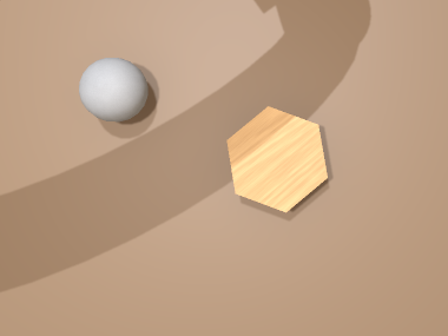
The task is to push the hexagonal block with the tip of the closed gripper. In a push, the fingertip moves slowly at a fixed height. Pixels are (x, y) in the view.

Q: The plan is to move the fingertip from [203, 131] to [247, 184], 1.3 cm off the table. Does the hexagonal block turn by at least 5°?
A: Yes.
